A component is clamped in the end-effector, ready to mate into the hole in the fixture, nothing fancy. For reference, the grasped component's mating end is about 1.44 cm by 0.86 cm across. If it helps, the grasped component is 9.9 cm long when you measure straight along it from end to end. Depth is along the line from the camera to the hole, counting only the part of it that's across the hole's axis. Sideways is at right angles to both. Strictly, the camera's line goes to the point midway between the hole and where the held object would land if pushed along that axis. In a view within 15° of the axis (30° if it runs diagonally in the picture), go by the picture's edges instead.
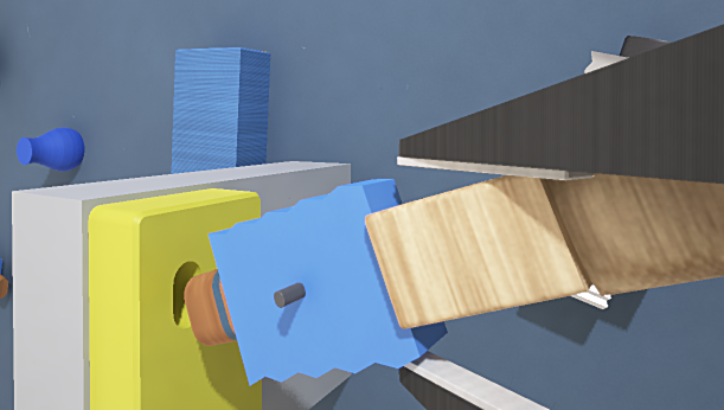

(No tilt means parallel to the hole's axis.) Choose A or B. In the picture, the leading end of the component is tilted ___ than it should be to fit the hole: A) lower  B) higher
A
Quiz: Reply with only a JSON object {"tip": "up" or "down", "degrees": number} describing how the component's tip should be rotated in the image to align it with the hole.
{"tip": "up", "degrees": 18}
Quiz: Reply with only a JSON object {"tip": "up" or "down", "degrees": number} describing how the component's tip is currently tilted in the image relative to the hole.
{"tip": "down", "degrees": 18}
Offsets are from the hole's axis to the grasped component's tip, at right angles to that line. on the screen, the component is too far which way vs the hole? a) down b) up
a
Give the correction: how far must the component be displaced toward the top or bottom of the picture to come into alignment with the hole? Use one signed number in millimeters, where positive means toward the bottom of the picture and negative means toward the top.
-2 mm
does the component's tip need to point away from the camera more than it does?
no
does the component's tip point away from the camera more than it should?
yes
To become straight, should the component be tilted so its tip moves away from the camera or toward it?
It should be tilted so its tip moves toward the camera.
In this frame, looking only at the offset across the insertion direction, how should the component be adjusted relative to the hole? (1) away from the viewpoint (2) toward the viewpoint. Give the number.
1
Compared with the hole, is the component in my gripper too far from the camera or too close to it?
It's too close to the camera.
